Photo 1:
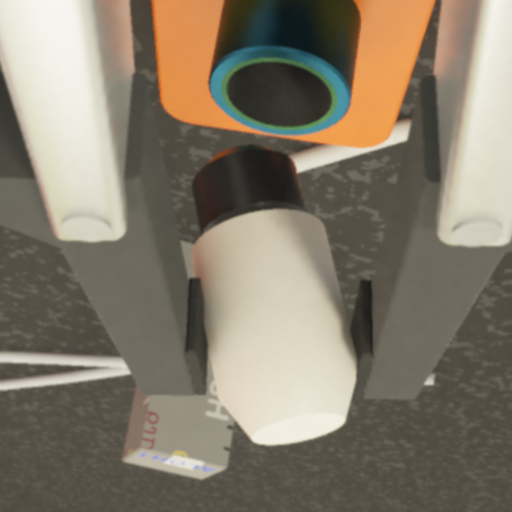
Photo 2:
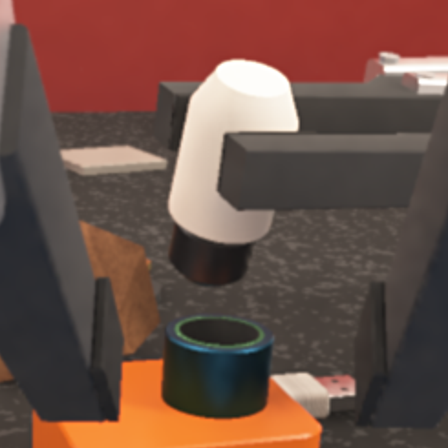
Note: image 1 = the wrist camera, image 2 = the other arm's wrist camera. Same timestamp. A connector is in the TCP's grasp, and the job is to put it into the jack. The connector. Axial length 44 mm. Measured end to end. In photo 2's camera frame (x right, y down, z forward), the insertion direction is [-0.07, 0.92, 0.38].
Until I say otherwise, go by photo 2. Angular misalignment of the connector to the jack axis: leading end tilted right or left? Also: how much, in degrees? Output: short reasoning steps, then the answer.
Leading end at [205, 270]
30 mm back along its center line: [237, 143]
If it were straight, that would be at [216, 124]
The difference has a component of 22.1 px right
At about 5.17 px/mm, that's 22.1 / 5.17 = 4.3 mm
Its rear end leans asin(4.3 / 30) = 8° that way, so its leading end points left
Final answer: 8° left

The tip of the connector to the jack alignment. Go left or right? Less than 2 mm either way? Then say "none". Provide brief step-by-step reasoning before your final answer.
Leading end at [205, 270], jack at [219, 331]
Gap along the axis ≈ 12.2 mm
Pushed straight in, it lands at [201, 325]
Its miss has a component of 18.0 px left
Scale that way ≈ 4.78 px/mm
Offset = 18.0 / 4.78 = 3.8 mm
Final answer: Right

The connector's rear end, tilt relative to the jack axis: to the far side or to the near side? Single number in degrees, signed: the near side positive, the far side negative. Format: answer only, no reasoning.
18

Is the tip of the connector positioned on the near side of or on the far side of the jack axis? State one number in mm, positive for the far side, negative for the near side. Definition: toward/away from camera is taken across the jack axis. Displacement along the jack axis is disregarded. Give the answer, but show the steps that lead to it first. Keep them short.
Photo 2: leading end at [205, 270], jack at [219, 331]
Photo 1: leading end at [241, 166], jack at [279, 95]
Let g be the gap along the axis, d the offset away from photo 2's camera, and s the offset to the right in photo 2
s ≈ -3.8 mm
In photo 2 it looks 12.4 mm out along the axis: 0.94 g + 0.34 d = 12.4
In photo 1 it looks -4.1 mm across the axis (right is positive): -0.94 d + 0.34 s = -4.1
Solving: g = 12.1 mm, d = 3.0 mm
Final answer: 3.0
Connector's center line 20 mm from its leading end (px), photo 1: [266, 280]
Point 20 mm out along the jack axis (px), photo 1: [261, 206]
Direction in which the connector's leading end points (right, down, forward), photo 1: [-0.19, -0.92, 0.34]
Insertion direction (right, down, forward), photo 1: [0.15, -0.93, 0.33]
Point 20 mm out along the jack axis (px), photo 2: [226, 238]
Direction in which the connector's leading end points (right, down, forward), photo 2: [-0.20, 0.75, 0.63]
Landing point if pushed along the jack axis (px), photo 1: [252, 101]

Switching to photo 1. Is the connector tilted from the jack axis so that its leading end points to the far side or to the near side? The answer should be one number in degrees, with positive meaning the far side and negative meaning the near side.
2

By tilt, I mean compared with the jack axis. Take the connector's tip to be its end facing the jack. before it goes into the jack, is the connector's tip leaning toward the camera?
no
